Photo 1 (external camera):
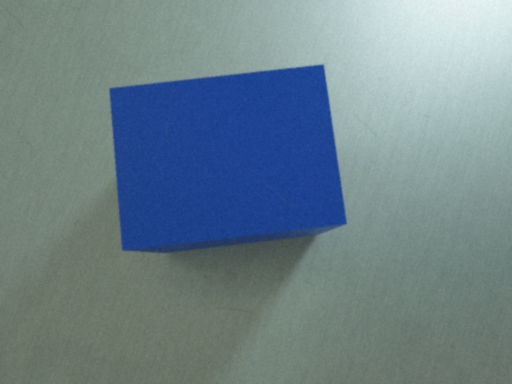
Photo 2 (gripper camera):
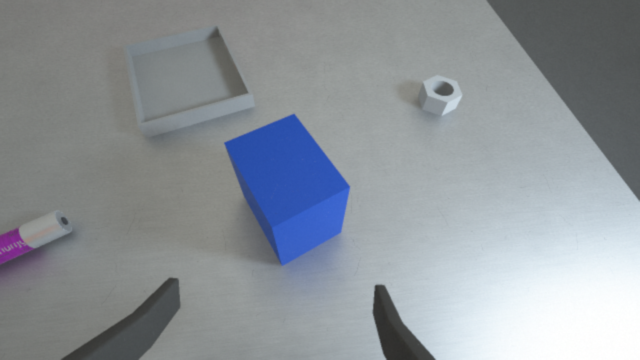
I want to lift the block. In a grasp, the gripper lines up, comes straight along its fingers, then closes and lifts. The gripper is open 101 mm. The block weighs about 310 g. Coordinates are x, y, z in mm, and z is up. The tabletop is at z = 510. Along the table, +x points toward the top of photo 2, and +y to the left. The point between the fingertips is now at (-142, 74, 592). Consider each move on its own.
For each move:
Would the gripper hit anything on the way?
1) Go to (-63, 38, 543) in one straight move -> Yes.
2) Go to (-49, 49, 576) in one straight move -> Yes.
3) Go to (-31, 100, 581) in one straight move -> Yes.
